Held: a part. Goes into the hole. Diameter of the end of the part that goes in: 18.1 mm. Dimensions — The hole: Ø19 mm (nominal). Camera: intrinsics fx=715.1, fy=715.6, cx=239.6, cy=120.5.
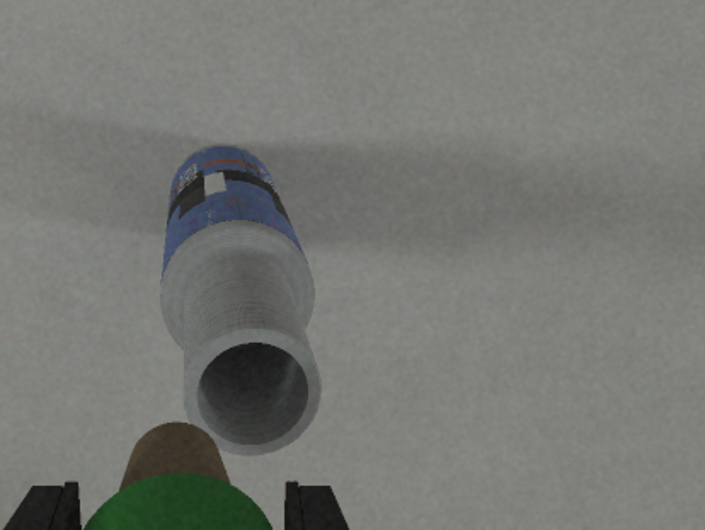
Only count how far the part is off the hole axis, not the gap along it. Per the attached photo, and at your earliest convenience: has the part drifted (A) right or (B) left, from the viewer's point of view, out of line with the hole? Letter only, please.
B
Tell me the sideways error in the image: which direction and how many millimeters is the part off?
Left, 13 mm
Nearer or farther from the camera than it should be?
farther
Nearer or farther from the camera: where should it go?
nearer
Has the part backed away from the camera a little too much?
Yes
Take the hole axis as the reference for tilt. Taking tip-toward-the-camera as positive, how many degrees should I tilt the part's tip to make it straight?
5 degrees
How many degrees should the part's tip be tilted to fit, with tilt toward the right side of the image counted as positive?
2°
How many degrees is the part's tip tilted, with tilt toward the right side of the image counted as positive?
-2°
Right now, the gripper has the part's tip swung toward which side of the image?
Left
